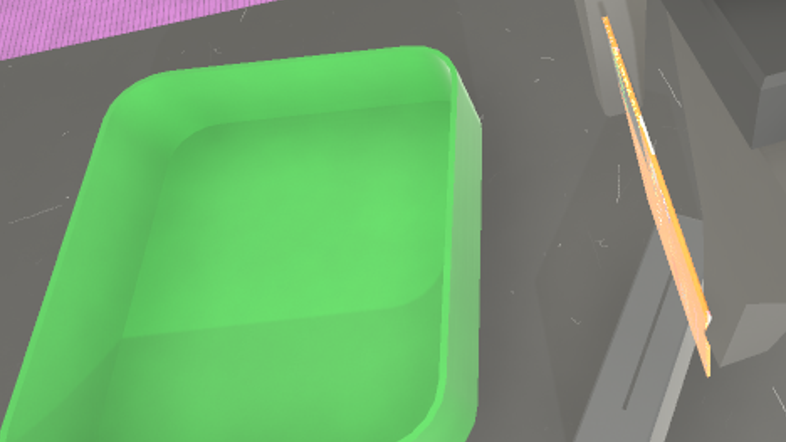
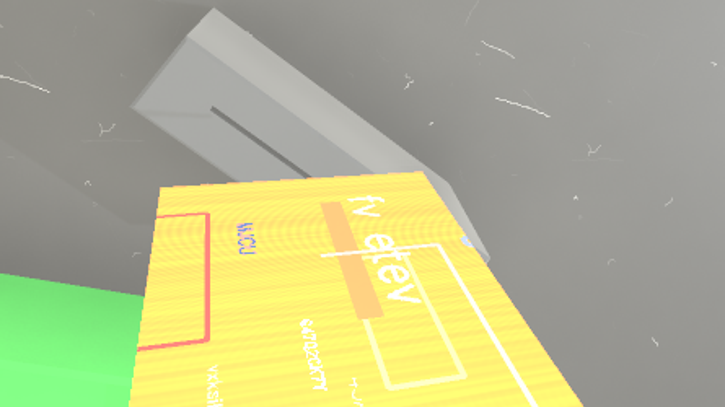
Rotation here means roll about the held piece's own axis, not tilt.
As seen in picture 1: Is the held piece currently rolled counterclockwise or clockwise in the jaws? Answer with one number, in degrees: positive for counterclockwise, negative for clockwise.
-4.5

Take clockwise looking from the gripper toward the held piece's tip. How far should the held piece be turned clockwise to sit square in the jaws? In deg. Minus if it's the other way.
-4.5

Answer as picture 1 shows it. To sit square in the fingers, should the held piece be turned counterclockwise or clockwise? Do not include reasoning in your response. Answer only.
counterclockwise

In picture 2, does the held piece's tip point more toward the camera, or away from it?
away

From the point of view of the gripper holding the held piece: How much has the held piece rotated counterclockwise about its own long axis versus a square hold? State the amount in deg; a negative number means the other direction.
-4.5
